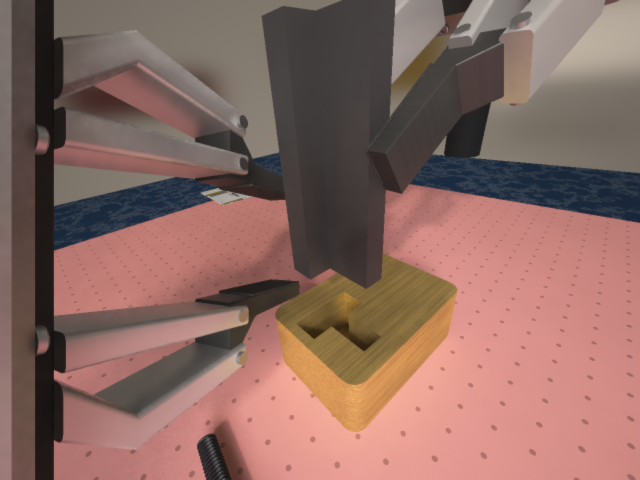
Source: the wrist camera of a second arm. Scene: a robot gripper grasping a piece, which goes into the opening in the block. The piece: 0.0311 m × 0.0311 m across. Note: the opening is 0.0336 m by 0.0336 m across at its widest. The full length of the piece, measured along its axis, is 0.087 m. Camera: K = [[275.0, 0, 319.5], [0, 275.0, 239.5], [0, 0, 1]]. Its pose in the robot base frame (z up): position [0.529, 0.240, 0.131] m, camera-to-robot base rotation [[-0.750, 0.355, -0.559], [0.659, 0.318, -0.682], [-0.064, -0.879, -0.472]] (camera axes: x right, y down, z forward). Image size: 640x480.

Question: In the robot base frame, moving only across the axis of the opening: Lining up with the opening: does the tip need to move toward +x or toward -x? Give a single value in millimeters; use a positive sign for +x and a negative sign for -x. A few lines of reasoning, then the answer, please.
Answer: Move to the right ≈ -0.7 mm, along [-0.71, 0.71, 0.00]
Move further from the camera ≈ -0.7 mm, along [-0.71, -0.71, 0.00]
x: -0.7 × -0.71 + -0.7 × -0.71 = 1.0 mm
Answer: 1.0
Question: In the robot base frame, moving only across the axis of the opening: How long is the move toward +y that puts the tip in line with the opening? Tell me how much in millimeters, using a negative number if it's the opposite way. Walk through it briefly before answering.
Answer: Move to the right ≈ -0.7 mm, along [-0.71, 0.71, 0.00]
Move further from the camera ≈ -0.7 mm, along [-0.71, -0.71, 0.00]
y: -0.7 × 0.71 + -0.7 × -0.71 = 0.0 mm
Answer: 0.0
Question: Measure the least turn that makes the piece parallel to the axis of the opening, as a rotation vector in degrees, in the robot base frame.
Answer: [0, 0, 0]
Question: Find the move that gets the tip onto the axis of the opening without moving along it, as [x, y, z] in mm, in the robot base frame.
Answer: [1.0, 0.0, 0.0]
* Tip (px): (345, 268)
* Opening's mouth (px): (345, 323)
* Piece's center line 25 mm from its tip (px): (343, 214)
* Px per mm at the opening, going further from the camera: 1.5
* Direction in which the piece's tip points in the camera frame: [0.06, 0.88, 0.47]
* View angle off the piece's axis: 56°
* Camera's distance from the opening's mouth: 13.8 cm
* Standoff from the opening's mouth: 31.5 mm
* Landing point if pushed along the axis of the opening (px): (346, 322)
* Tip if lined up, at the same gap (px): (343, 269)
